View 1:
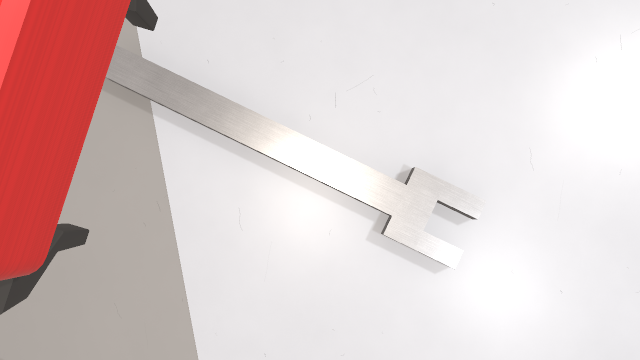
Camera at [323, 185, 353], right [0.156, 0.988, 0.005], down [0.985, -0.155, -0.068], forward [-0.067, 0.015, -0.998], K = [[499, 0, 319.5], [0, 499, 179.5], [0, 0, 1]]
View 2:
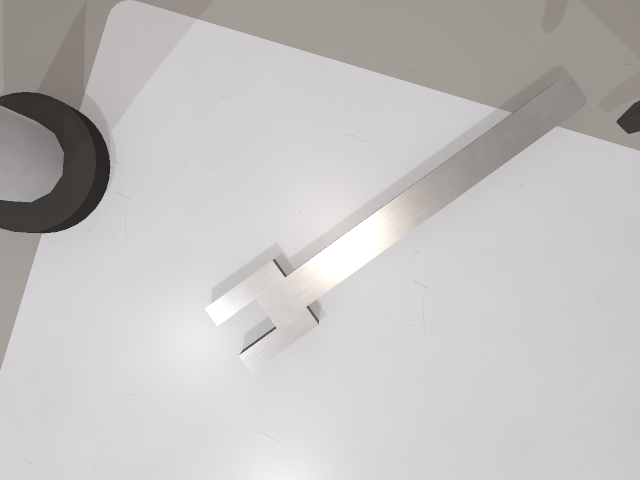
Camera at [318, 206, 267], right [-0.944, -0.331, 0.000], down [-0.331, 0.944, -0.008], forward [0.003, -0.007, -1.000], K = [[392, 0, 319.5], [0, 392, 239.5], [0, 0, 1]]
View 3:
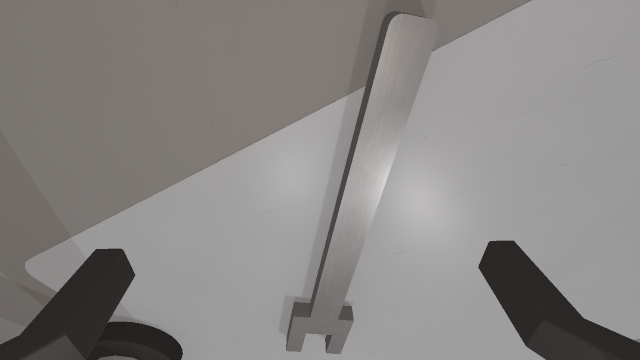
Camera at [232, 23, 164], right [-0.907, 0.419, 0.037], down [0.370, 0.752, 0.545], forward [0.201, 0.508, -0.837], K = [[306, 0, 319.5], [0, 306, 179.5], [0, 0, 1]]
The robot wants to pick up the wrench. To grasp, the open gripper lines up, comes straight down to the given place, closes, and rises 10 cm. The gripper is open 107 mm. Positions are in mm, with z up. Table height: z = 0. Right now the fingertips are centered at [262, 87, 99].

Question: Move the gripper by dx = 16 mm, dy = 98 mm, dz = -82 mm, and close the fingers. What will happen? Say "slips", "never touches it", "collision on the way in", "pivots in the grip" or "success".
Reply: never touches it

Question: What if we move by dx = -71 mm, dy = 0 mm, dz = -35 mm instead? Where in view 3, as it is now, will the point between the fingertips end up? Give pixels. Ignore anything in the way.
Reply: [489, 120]
